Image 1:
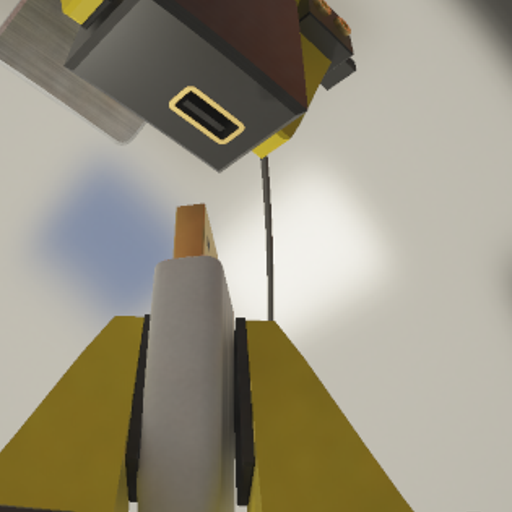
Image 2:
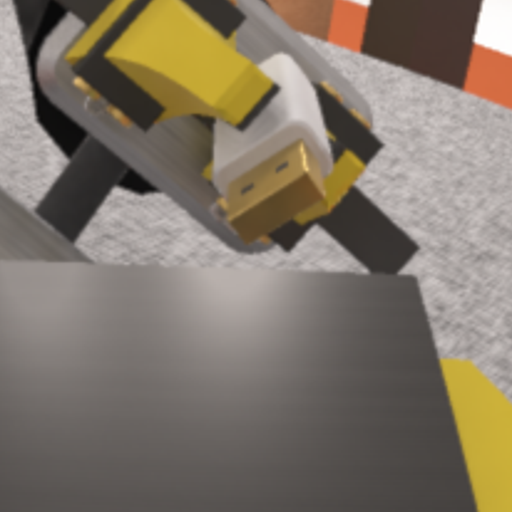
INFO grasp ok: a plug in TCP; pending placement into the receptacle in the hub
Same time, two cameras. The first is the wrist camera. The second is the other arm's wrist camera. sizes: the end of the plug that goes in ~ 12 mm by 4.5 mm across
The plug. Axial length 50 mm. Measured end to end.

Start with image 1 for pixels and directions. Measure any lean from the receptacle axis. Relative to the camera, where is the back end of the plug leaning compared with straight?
Toward the camera

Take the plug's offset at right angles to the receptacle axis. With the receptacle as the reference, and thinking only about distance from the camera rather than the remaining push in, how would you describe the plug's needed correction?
Closer to the camera

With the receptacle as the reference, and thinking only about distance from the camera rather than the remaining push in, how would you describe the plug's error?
Further from the camera than the target

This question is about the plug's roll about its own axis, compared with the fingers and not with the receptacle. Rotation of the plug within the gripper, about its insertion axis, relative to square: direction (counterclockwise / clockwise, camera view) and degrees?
counterclockwise, 12°

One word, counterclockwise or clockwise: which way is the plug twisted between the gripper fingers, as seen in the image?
counterclockwise

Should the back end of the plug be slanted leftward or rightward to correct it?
It should be slanted leftward.

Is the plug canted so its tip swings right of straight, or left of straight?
Left

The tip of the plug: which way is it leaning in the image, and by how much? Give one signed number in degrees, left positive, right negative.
3°

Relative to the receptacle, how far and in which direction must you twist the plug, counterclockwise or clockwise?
Twist it 37° counterclockwise.

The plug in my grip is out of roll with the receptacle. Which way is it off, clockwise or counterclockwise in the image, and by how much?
Clockwise, by 37°.

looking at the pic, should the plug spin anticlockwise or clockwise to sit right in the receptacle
anticlockwise
